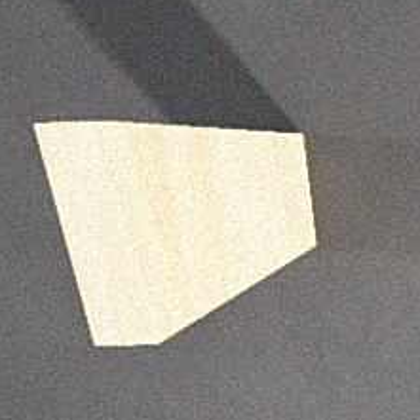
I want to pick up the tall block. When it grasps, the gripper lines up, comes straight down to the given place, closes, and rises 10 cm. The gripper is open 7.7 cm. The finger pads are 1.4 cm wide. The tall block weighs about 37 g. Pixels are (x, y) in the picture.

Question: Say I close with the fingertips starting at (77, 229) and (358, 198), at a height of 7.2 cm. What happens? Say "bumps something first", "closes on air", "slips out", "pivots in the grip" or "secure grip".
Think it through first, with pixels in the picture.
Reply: Way in: clear.
The fingers overlap it by 5.6 cm from their tips.
Width at the pads: 1.3 cm
Once gripped, the pads press on it head-on.
Weight: about 37 g
Center of mass: (230, 208), 0.1 cm horizontally from the middle of where it's gripped
The pads can hold that.
Answer: secure grip
